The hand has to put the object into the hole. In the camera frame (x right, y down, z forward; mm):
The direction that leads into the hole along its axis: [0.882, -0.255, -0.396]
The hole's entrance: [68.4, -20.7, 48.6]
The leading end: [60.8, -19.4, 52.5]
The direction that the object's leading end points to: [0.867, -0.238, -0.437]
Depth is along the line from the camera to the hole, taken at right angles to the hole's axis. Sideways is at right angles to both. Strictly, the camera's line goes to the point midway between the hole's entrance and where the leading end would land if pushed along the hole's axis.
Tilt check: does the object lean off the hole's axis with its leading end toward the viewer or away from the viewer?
Toward

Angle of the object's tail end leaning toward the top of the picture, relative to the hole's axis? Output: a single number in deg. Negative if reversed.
+0.7

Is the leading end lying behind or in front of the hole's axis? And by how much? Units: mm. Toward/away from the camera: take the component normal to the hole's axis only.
1 mm behind

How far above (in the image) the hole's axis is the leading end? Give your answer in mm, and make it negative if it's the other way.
+1
